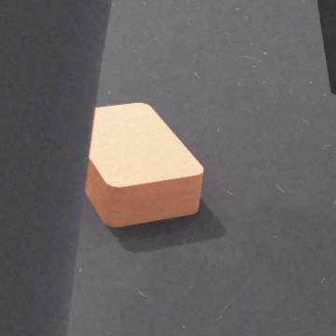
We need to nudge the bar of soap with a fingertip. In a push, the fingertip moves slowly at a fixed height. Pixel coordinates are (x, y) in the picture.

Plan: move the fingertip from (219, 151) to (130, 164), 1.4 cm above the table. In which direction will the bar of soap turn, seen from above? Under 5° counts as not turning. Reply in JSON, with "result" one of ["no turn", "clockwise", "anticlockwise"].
{"result": "clockwise"}
